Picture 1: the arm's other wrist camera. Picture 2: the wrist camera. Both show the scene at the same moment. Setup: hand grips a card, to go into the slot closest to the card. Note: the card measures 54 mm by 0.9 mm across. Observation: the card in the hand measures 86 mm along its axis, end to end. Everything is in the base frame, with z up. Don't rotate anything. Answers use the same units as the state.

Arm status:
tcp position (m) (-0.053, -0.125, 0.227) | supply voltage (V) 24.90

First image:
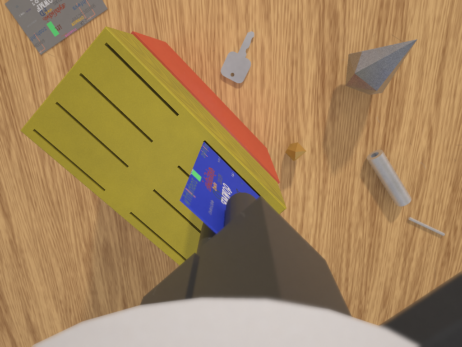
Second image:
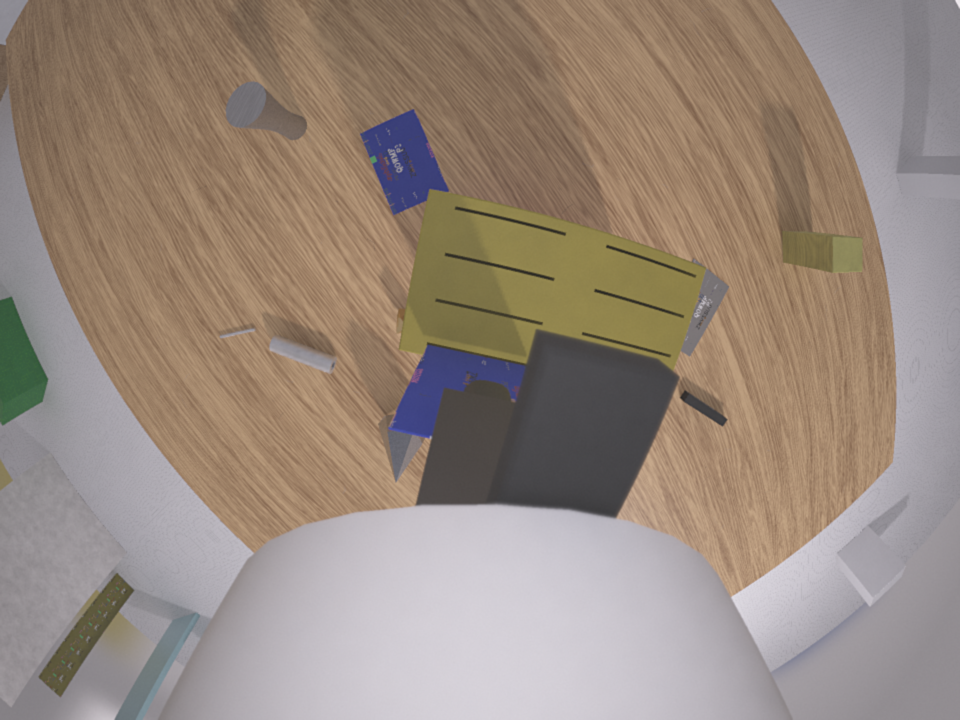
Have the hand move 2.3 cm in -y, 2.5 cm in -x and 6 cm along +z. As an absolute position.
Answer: (-0.078, -0.148, 0.287)
